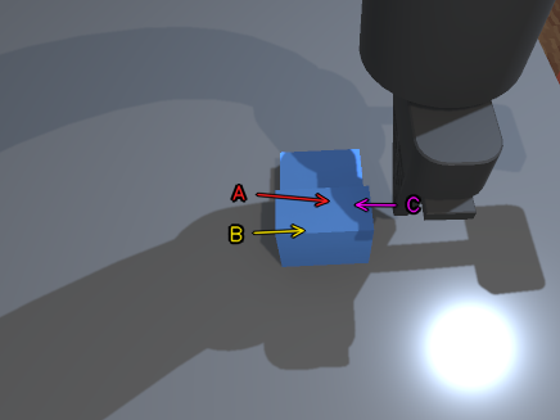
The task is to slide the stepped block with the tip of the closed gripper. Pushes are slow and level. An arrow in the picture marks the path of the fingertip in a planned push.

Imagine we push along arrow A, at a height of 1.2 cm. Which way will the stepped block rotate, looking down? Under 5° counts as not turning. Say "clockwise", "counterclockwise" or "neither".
clockwise
